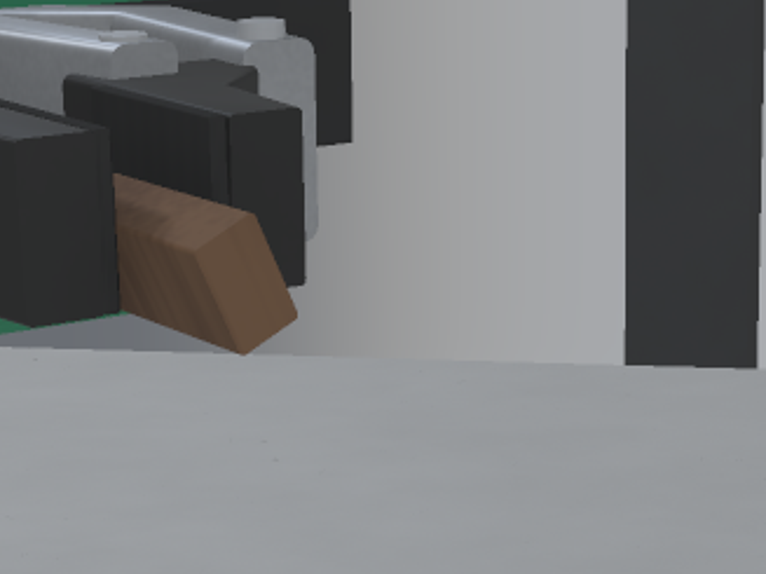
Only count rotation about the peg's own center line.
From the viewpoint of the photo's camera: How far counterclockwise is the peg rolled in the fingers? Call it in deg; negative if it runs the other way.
24
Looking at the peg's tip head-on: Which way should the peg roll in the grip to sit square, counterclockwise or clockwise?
clockwise
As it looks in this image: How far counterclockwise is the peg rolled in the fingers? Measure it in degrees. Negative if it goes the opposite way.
24
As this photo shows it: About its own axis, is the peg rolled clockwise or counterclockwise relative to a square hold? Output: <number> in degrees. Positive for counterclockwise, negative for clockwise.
24
